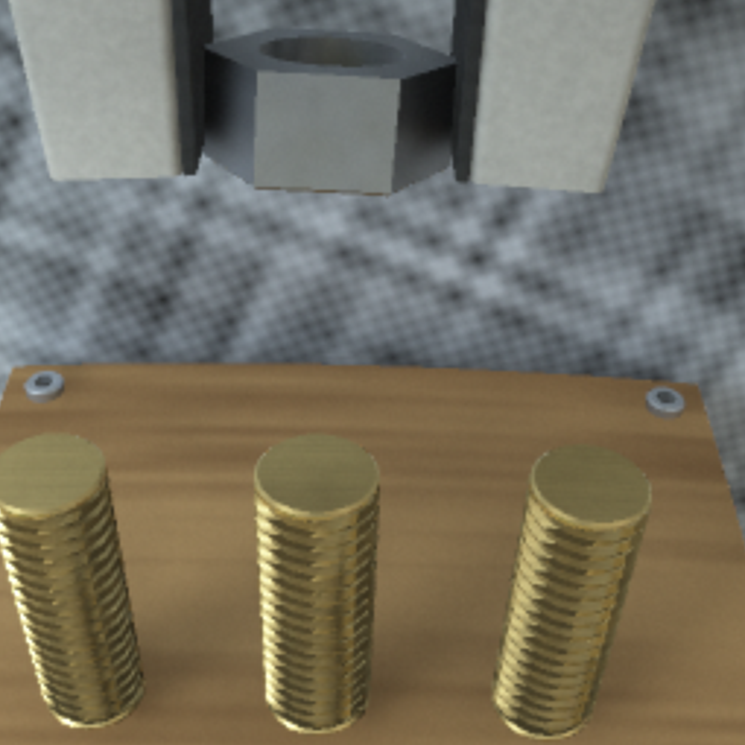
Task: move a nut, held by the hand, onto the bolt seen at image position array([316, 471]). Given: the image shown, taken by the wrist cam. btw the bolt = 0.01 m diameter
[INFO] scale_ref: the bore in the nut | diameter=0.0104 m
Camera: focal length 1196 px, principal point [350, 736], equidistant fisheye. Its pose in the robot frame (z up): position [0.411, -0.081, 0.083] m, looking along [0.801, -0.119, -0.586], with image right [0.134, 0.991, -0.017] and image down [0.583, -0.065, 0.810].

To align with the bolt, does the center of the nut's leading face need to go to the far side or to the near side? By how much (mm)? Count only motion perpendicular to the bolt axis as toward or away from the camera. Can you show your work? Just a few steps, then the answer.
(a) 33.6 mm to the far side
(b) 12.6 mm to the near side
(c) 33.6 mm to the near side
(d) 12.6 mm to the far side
Leading end at [325, 160], bolt at [316, 471]
Gap along the axis ≈ 20.1 mm
Pushed straight on, it lands at [323, 373]
Its miss has a component of 98.5 px to the far side
Scale that way ≈ 7.79 px/mm
Offset = 98.5 / 7.79 = 12.6 mm
Final answer: b

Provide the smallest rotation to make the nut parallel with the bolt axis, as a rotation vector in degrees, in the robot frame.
[1, 9, 2]

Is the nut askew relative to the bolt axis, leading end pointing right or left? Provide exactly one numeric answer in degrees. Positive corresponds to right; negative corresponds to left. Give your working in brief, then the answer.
Leading end at [325, 160]
10 mm back along its center line: [333, 30]
If it were straight, that would be at [326, 36]
The difference has a component of 7.0 px right
At about 14.45 px/mm, that's 7.0 / 14.45 = 0.5 mm
Its rear end leans asin(0.5 / 10) = 3° that way, so its leading end points left
Final answer: -3

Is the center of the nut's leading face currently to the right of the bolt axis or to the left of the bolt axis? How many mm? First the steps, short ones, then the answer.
Leading end at [325, 160], bolt at [316, 471]
Gap along the axis ≈ 20.1 mm
Pushed straight on, it lands at [323, 373]
Its miss has a component of 6.7 px right
Scale that way ≈ 12.54 px/mm
Offset = 6.7 / 12.54 = 0.5 mm
Final answer: 0.5 mm right

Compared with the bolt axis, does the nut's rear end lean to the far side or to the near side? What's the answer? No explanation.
far side

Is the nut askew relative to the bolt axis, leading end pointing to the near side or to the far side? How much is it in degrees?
9° to the near side

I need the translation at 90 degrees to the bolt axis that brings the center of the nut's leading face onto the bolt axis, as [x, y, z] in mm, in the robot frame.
[0.0, -0.1, 12.6]

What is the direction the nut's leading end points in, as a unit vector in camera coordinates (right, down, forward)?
[-0.06, 0.71, 0.70]

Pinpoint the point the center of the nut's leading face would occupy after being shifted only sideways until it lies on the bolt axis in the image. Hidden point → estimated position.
[316, 244]
